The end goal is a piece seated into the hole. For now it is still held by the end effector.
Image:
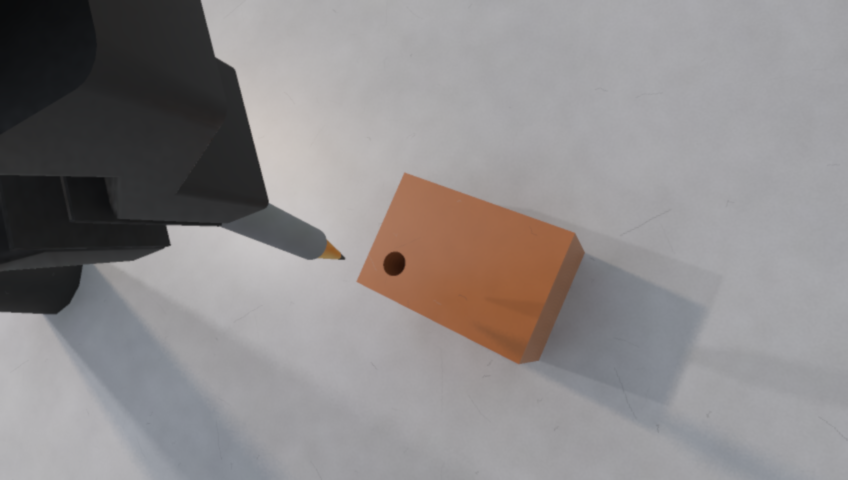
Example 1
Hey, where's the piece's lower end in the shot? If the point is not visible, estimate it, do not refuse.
(344, 258)
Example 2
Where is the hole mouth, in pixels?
(394, 263)
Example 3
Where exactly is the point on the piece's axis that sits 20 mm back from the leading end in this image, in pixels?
(313, 244)
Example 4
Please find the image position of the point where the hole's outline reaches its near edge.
(404, 267)
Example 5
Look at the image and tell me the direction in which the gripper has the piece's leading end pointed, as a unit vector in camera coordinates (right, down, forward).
[0.26, 0.22, 0.94]
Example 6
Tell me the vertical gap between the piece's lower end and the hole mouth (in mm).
29.9
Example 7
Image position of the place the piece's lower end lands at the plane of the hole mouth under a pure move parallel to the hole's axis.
(389, 272)
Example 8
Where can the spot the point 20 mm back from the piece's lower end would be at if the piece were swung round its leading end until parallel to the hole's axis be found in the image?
(303, 246)
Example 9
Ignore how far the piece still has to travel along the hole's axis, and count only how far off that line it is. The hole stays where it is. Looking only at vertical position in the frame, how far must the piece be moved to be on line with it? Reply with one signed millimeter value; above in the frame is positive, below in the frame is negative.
+3.4 mm
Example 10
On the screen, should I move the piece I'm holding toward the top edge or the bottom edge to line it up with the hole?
top
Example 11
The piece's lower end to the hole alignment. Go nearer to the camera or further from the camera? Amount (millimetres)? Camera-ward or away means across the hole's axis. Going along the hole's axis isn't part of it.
0.8 mm nearer
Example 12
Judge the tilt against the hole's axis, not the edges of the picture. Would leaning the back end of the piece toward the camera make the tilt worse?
Yes
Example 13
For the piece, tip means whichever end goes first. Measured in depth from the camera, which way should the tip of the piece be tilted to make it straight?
Toward the camera
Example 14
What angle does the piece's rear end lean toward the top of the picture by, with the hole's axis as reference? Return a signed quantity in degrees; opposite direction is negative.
4
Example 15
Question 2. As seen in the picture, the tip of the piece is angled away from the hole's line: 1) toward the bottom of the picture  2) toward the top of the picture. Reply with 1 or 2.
1
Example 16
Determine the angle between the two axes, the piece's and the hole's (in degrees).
8
